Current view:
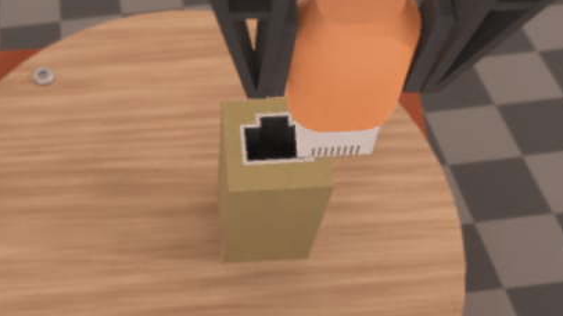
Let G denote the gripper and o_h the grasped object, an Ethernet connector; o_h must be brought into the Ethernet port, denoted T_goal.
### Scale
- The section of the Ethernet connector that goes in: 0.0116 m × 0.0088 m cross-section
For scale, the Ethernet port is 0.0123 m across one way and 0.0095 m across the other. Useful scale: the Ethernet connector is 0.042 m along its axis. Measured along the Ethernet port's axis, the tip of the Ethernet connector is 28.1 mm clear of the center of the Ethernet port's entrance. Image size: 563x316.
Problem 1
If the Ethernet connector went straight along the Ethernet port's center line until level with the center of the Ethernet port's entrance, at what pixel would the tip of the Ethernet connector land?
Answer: (312, 200)
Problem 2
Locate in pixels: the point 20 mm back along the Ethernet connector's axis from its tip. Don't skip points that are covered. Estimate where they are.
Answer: (343, 81)
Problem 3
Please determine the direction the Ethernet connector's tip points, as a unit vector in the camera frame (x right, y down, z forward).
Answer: [0.11, 0.37, 0.92]
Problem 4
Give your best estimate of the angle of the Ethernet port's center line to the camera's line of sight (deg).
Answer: 25
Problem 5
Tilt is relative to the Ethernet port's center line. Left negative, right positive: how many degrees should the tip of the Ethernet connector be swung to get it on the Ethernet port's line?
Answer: -3°
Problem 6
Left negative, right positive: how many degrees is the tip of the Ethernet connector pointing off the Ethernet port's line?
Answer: 3°
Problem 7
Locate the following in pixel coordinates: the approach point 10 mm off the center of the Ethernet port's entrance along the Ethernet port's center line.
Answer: (280, 120)
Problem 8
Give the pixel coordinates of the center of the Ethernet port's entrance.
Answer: (276, 142)
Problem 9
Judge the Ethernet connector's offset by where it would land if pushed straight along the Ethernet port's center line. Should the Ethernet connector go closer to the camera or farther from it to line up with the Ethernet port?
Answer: Farther
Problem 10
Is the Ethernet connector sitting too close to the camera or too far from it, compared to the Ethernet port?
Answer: Too close
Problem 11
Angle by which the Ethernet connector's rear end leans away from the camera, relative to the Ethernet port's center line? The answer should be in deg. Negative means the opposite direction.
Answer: -3
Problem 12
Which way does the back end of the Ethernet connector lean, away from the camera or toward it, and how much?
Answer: Toward the camera, 3 degrees.
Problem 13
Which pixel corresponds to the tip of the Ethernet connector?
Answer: (332, 137)
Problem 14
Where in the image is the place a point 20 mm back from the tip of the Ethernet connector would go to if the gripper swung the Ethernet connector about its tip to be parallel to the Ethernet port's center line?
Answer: (351, 77)
